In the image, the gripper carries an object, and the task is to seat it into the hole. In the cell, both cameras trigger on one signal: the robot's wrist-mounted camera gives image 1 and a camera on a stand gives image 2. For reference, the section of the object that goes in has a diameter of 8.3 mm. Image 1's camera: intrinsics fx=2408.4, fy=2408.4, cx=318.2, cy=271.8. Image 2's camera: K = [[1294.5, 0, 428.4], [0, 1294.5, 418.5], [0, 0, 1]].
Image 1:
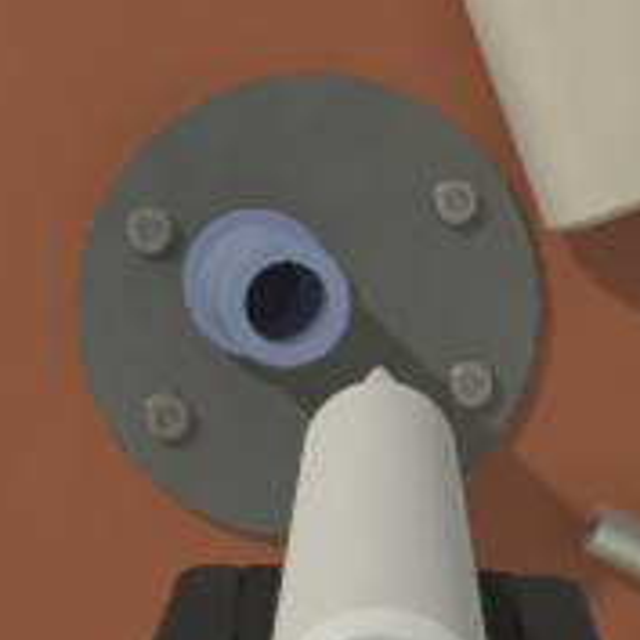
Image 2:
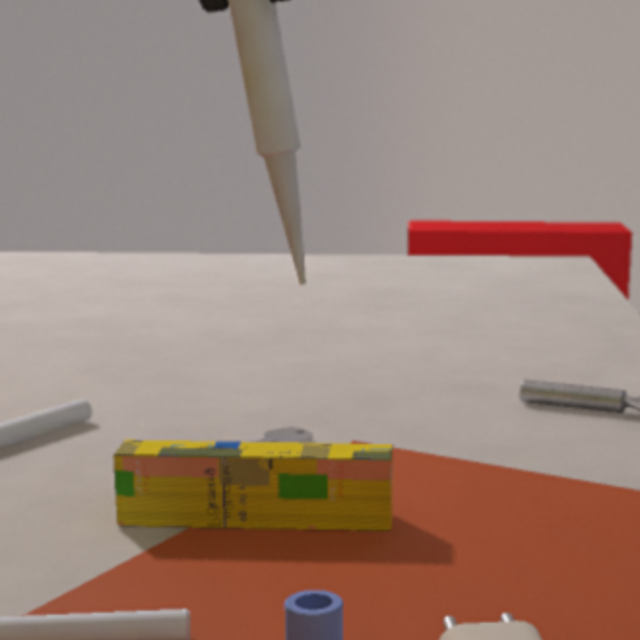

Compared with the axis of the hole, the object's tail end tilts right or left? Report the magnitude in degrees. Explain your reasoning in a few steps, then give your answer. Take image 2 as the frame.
Tip at (303, 284)
50 mm back along its center line: (267, 85)
If it were straight, that would be at (300, 82)
The difference has a component of 33.3 px left
At about 4.12 px/mm, that's 33.3 / 4.12 = 8.1 mm
Its tail end leans asin(8.1 / 50) = 9° that way, so its tip points right
Final answer: 9 degrees left

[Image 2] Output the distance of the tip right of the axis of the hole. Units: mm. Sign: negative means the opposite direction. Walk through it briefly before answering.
Tip at (303, 284), hole at (313, 601)
Gap along the axis ≈ 88.3 mm
Pushed straight in, it lands at (307, 600)
Its miss has a component of 6.4 px left
Scale that way ≈ 3.65 px/mm
Offset = 6.4 / 3.65 = 1.8 mm
Final answer: -1.8
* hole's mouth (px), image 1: (286, 303)
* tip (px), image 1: (379, 377)
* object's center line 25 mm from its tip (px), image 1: (379, 431)
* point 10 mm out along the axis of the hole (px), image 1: (296, 309)
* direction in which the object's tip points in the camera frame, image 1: [0.03, -0.12, 0.99]
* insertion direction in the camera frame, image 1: [-0.13, -0.07, 0.99]
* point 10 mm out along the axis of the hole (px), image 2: (313, 568)
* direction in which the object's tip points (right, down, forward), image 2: [0.15, 0.94, 0.31]
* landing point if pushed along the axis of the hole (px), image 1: (270, 299)
